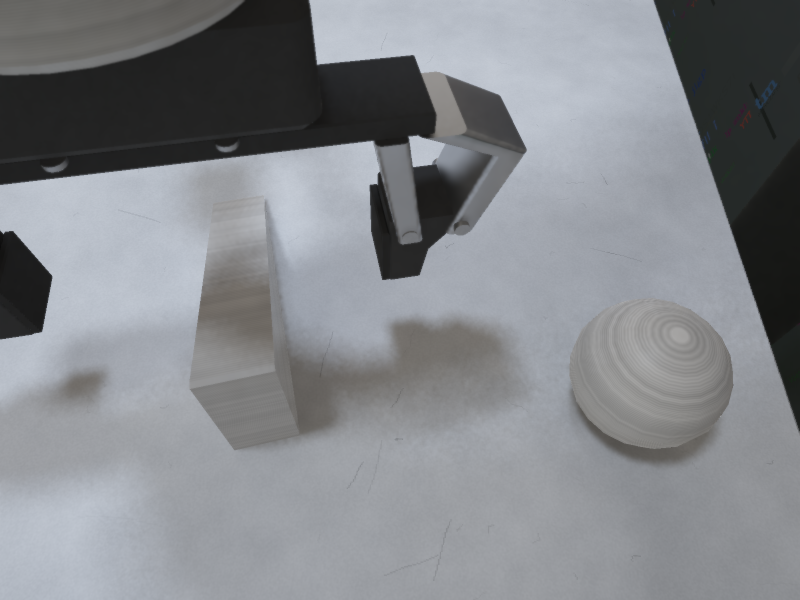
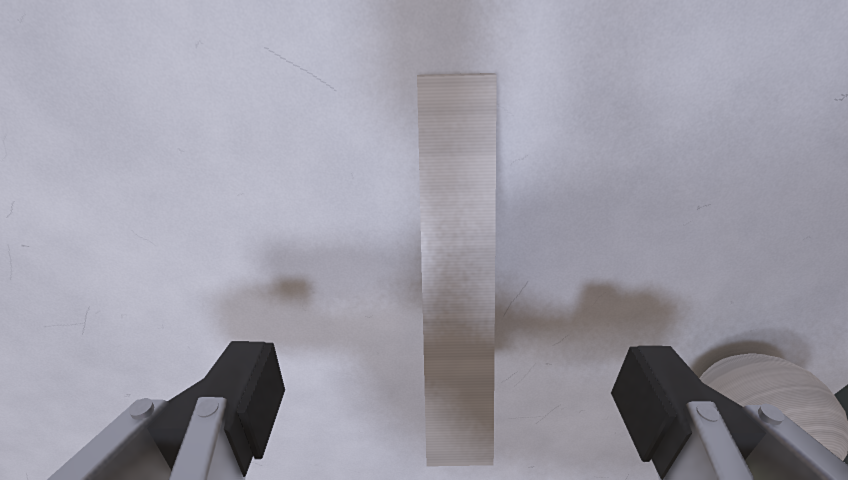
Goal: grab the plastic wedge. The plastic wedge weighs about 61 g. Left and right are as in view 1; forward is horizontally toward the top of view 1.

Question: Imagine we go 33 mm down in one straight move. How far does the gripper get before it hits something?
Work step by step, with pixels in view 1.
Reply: Path of the gripper's tip: (218, 278) to (242, 332)
Height above the table: 42 mm to 9 mm
Nothing is in the way.
Answer: All the way
